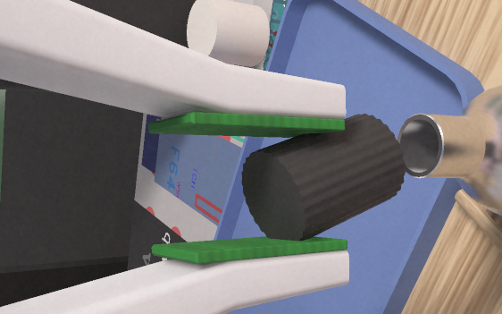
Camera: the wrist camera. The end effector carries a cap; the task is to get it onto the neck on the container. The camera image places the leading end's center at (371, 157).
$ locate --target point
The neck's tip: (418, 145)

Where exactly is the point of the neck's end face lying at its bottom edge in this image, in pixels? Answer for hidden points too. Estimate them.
(417, 178)

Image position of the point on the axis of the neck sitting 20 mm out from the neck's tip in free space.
(354, 143)

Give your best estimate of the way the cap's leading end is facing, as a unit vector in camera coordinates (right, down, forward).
[0.72, -0.33, 0.61]

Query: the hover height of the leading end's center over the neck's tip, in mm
10.0

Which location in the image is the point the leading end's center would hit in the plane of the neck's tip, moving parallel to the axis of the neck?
(401, 158)

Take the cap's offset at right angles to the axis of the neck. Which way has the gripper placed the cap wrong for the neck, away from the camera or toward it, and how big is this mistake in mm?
Away from the camera, 5.4 mm.

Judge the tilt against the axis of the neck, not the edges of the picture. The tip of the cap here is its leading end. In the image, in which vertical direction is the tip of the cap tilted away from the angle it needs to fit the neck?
Up

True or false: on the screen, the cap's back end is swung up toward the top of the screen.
False

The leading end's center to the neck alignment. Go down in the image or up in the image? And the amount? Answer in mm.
3.0 mm up
